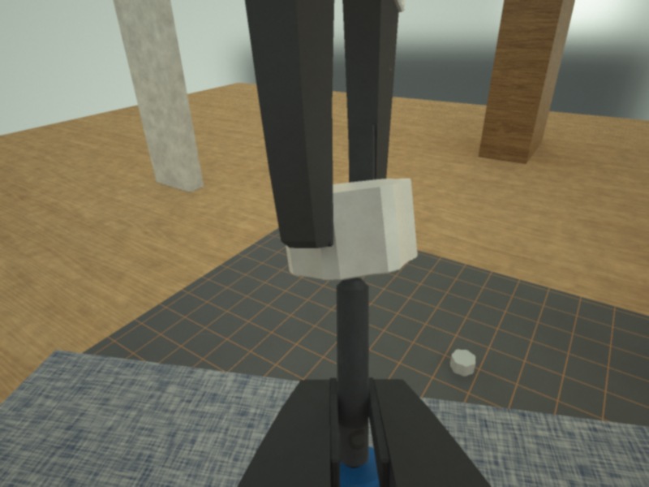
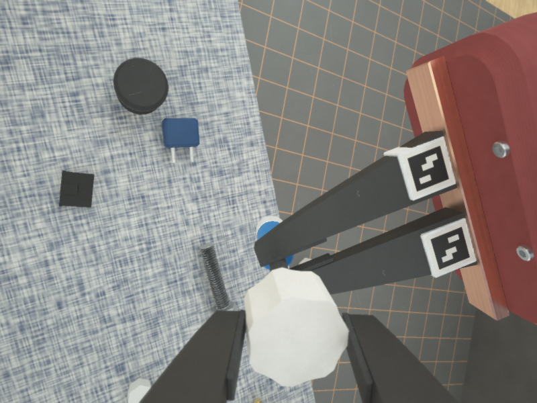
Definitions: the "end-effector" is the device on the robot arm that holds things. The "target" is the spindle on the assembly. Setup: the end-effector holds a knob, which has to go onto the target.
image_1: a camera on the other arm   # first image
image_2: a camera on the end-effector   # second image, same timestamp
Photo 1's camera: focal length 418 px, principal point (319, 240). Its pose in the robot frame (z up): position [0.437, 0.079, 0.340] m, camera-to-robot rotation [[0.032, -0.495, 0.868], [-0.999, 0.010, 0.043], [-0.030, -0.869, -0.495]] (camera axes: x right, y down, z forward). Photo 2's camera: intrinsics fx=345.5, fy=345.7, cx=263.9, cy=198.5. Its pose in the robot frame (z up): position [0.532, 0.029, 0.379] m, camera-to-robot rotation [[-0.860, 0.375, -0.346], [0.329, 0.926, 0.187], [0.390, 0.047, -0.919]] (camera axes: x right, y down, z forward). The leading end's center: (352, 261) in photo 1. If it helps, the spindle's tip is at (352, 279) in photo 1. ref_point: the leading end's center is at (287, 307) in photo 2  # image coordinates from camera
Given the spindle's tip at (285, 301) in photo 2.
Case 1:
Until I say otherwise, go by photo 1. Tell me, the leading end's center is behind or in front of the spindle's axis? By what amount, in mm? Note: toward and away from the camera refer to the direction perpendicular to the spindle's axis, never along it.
0.0 mm
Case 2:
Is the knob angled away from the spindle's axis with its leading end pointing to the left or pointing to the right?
right
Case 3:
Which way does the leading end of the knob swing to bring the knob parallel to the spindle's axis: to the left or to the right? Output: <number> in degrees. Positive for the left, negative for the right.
6
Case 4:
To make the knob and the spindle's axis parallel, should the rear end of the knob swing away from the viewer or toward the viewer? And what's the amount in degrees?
away, 4°
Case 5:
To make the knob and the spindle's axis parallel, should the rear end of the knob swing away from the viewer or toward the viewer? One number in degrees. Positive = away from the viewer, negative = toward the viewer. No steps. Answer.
4
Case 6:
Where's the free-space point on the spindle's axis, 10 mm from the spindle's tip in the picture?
(352, 227)
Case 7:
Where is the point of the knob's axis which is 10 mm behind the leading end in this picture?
(346, 210)
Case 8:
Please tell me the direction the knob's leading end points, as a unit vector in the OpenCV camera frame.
[0.13, 0.97, 0.18]
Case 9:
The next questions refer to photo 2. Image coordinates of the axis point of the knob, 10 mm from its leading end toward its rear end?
(294, 330)
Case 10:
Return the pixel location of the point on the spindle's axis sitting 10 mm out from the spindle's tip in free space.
(289, 320)
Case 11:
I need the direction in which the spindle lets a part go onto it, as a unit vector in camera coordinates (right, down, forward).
[-0.04, -0.19, 0.98]
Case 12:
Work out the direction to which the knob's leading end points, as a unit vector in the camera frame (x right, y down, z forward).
[-0.13, -0.26, 0.96]
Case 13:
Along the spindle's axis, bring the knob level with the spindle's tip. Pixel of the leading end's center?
(285, 301)
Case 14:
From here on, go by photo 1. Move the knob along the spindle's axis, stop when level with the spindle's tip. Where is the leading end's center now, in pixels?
(352, 279)
